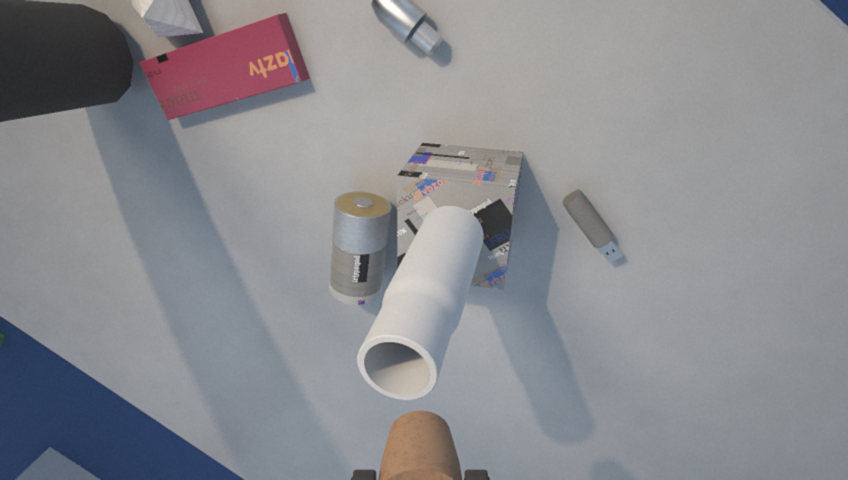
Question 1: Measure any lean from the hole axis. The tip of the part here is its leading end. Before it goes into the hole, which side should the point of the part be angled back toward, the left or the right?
It should be angled back toward the right.

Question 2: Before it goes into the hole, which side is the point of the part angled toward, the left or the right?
It's angled toward the left.

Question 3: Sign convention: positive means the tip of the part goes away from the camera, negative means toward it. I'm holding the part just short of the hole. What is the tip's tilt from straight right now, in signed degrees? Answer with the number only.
10

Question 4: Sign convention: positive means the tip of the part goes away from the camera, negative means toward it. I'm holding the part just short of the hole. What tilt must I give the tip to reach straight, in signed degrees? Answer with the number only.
-10

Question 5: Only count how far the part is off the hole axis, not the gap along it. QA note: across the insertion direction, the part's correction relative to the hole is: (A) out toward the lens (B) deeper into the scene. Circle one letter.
A

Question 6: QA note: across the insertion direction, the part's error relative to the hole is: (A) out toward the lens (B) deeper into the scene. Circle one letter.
B

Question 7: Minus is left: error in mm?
14 mm

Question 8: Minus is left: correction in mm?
-14 mm

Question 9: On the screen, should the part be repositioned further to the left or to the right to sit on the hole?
It should be repositioned further to the left.
